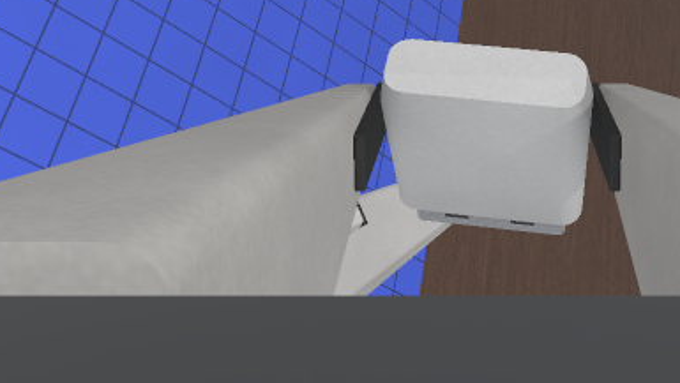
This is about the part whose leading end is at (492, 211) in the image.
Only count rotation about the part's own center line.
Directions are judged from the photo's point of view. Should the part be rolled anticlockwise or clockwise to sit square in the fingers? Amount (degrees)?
anticlockwise, 8°
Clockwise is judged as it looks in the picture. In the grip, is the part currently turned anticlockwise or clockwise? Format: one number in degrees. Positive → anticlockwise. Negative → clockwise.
-8
